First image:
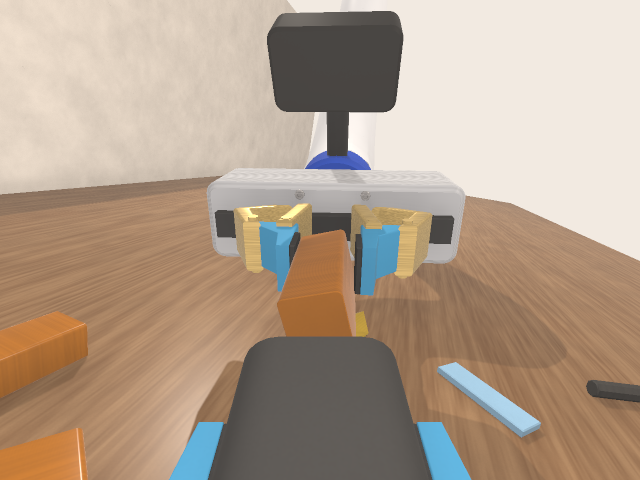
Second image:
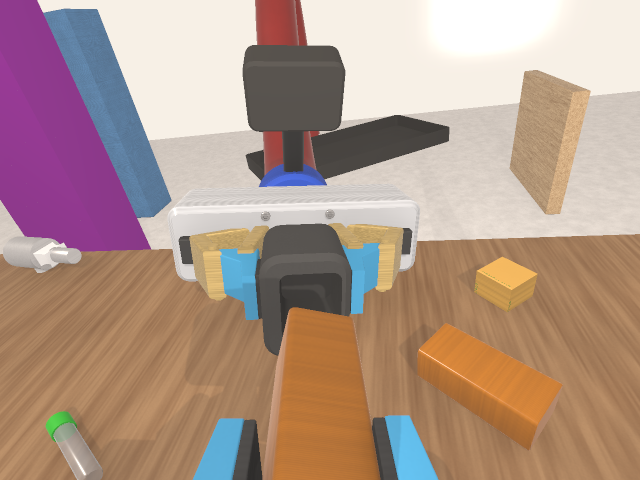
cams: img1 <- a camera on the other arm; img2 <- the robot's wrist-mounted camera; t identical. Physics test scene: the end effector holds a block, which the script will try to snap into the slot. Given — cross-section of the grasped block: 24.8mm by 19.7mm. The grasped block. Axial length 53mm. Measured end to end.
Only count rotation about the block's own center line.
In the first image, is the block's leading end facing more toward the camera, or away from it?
Toward
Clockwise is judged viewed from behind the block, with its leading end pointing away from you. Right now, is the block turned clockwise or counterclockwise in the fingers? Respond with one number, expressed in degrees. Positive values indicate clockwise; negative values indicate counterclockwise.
13
